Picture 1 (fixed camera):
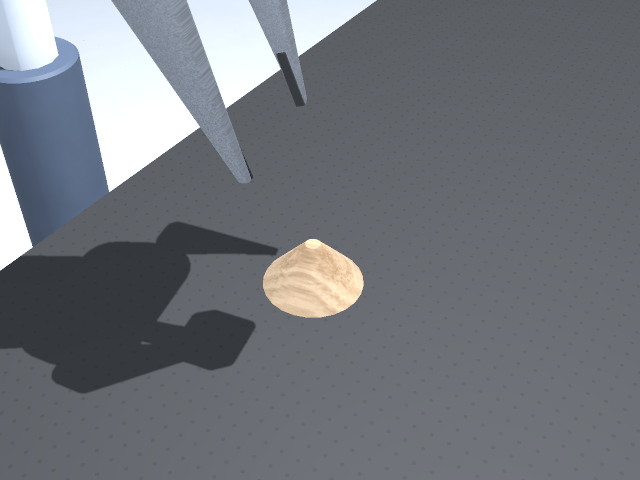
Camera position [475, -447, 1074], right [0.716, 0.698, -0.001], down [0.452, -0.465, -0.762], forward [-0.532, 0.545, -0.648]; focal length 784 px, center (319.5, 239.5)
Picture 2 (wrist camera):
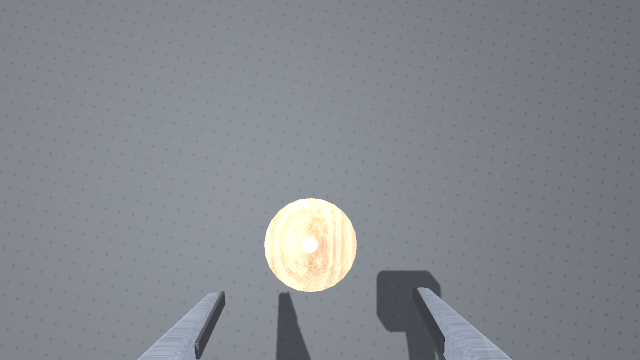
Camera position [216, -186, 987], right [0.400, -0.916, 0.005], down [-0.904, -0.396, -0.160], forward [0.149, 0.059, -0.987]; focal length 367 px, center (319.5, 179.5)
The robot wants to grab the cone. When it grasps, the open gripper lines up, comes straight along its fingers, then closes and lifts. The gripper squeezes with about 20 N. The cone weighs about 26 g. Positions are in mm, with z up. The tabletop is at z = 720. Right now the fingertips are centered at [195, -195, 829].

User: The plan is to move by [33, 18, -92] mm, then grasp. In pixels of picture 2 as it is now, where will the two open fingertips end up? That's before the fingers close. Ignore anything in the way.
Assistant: [256, 218] and [371, 216]

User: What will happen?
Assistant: It slips out as the fingers close.
